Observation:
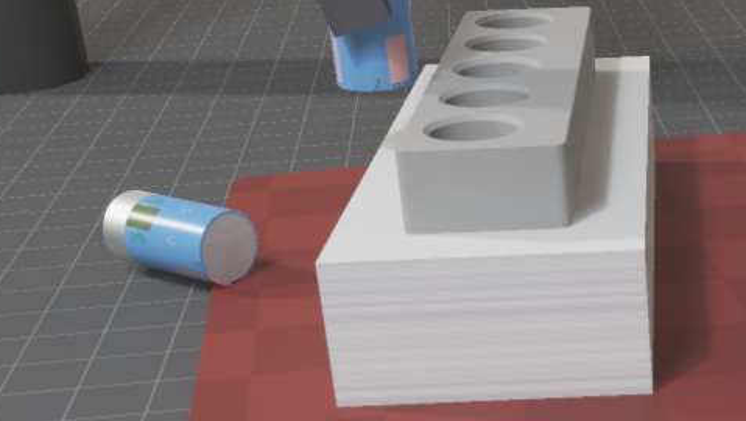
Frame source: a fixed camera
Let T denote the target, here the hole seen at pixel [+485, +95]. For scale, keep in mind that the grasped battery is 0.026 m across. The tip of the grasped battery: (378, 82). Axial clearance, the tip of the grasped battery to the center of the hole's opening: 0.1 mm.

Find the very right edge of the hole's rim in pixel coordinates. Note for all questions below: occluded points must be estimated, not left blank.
(528, 91)

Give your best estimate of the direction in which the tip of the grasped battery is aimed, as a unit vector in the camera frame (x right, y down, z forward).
[0.03, 0.90, 0.44]

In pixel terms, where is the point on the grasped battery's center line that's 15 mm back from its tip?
(372, 35)

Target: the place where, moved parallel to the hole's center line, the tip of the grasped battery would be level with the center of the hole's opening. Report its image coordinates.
(378, 82)

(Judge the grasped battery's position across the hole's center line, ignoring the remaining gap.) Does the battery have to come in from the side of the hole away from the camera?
Yes

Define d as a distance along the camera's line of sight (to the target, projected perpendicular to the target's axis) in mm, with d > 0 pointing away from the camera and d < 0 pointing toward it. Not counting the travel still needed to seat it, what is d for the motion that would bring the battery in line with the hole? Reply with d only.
-27

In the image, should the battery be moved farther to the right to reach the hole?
Yes
